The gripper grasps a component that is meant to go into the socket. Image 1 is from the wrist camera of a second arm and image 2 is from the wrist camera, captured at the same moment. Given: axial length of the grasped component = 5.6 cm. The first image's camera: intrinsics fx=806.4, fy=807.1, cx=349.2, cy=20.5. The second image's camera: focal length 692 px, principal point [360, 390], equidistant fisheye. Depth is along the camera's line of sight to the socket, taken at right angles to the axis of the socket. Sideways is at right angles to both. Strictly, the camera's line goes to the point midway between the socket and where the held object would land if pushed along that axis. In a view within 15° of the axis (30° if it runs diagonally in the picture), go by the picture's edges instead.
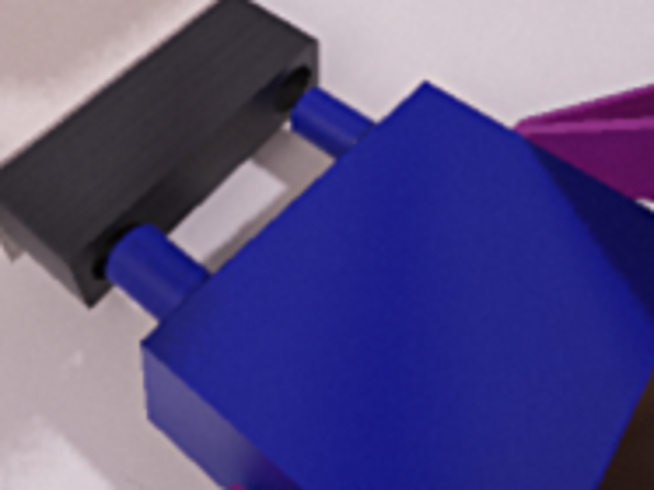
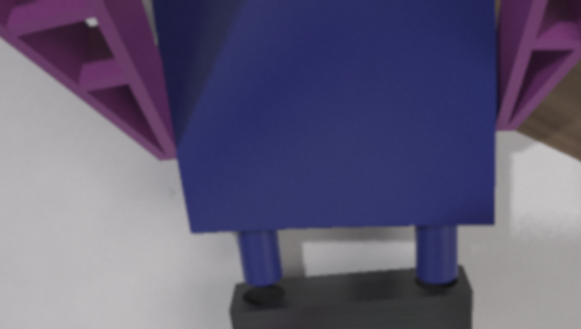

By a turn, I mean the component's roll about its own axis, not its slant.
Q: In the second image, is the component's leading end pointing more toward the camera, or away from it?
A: Away

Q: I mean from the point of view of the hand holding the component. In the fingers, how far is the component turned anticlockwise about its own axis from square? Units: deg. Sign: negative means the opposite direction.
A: -9
